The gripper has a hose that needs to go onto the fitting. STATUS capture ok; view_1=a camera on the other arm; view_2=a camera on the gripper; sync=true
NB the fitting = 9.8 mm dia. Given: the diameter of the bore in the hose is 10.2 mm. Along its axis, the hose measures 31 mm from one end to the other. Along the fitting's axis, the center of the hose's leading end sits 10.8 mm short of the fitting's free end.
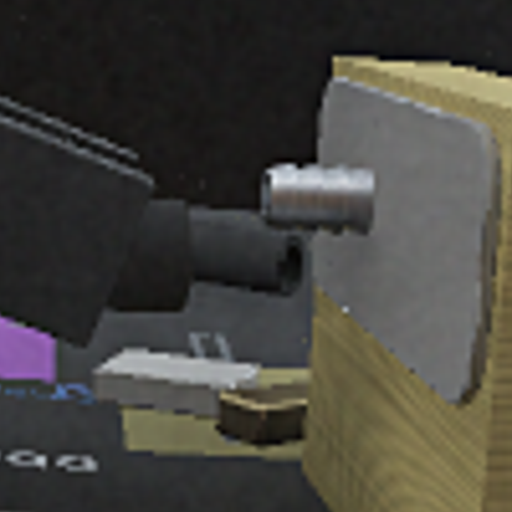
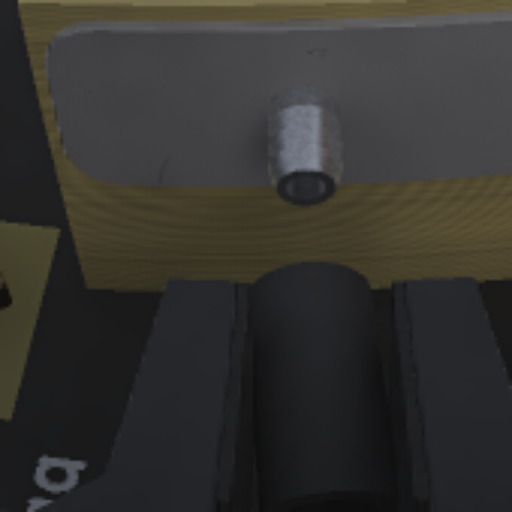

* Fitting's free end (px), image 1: (266, 197)
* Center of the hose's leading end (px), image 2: (309, 293)
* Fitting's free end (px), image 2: (306, 188)
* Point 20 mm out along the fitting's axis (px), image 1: (120, 189)
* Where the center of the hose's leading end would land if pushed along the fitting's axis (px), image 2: (306, 227)
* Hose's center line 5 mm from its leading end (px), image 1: (146, 255)
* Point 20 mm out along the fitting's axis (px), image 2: (311, 316)

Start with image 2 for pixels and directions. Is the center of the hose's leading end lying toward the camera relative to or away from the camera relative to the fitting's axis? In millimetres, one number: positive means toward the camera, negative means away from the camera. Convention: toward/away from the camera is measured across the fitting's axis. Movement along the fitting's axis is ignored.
-8.7

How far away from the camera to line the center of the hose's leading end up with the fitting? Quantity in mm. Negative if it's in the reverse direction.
-8.7
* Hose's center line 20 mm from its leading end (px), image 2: (322, 429)
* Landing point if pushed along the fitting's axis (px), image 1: (261, 259)

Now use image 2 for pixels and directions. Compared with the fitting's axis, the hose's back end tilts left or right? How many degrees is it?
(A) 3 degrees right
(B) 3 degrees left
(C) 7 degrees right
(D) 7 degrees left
A

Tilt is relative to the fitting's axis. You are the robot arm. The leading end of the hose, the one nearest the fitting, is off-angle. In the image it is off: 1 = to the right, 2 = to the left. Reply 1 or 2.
2
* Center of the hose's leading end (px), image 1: (182, 256)
